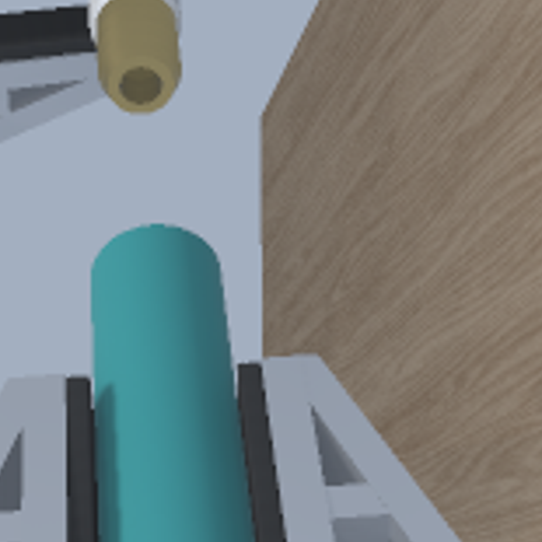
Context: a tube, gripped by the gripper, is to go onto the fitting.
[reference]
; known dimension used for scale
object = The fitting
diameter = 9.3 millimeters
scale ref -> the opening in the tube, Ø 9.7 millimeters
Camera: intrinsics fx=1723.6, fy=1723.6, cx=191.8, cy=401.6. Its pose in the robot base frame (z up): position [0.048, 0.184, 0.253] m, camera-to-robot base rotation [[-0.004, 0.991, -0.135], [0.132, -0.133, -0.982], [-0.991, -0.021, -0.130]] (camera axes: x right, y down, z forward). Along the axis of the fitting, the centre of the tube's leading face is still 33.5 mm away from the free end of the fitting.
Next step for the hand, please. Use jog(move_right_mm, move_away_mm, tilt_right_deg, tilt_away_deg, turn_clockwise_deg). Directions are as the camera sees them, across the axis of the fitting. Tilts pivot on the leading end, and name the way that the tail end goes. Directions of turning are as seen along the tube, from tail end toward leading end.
jog(0.0, 0.0, 0, 0, 0)
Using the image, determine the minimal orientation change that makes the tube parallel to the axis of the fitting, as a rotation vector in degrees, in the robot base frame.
[0, 0, 0]
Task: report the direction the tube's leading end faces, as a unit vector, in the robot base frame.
[-0.76, -0.65, -0.02]
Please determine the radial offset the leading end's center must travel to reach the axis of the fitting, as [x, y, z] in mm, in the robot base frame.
[0.0, 0.0, 0.0]
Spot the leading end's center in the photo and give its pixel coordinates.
(155, 275)
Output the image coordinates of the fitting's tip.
(140, 85)
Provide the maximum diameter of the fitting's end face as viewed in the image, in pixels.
67 px
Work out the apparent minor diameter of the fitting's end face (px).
58 px
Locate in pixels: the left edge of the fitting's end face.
(107, 88)
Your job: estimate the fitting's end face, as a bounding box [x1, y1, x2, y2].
[107, 56, 174, 114]
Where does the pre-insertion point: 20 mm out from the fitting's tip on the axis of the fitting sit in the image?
(149, 192)
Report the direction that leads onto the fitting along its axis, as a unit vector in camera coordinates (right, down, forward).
[-0.06, -0.67, 0.74]
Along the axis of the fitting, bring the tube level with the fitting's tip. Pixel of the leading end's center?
(140, 85)
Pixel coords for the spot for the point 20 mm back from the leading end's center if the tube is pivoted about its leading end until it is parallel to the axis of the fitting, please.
(167, 420)
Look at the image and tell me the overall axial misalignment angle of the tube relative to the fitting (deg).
0 degrees
